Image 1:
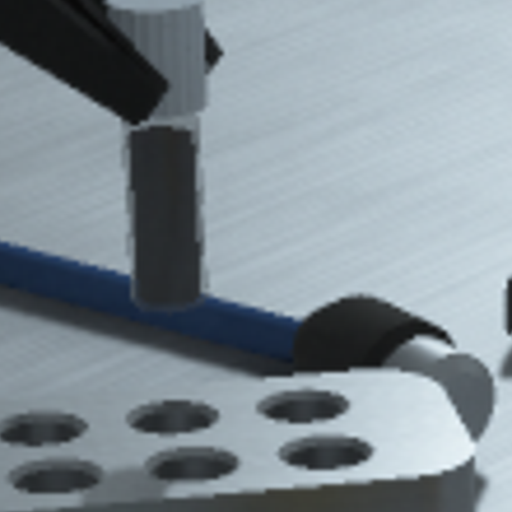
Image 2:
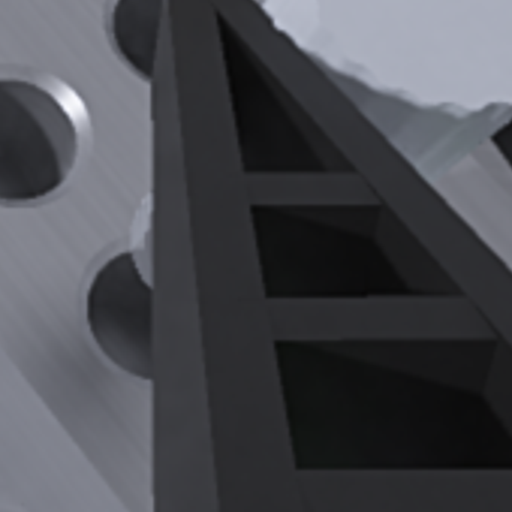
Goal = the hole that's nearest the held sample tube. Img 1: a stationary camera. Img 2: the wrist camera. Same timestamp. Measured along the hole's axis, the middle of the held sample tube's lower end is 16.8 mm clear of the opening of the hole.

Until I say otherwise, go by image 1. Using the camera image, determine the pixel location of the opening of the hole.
x=172, y=417

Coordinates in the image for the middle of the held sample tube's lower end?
x=169, y=302

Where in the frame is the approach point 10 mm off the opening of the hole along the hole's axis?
x=168, y=351

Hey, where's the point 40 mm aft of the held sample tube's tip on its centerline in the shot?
x=155, y=23

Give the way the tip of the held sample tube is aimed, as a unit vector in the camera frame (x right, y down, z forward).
[-0.01, 0.89, 0.45]

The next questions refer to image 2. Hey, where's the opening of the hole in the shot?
x=158, y=310

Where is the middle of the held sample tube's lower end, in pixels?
x=201, y=250

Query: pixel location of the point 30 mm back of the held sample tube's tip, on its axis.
x=346, y=90

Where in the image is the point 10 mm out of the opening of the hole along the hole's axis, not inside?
x=193, y=276

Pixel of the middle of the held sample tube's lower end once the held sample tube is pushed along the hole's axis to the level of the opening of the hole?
x=142, y=310

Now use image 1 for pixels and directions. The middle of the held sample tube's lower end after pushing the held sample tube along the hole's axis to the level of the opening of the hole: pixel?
x=176, y=414

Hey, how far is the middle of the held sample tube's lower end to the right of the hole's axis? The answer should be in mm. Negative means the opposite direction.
0.6

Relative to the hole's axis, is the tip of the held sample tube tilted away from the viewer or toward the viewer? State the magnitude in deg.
Toward, 1°

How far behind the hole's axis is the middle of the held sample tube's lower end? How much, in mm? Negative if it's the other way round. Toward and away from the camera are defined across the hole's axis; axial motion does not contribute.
1.2

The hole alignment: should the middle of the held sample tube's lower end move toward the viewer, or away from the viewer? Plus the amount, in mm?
Toward, 1.2 mm
